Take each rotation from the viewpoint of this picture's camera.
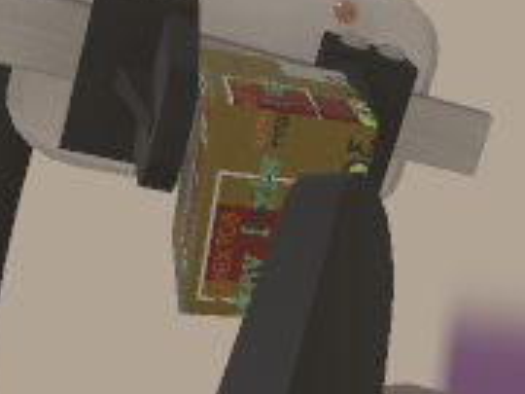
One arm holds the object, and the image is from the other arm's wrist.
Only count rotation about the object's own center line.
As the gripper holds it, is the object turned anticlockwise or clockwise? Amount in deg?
Anticlockwise, 5 degrees
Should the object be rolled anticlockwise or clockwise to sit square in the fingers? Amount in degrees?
Clockwise, 5 degrees
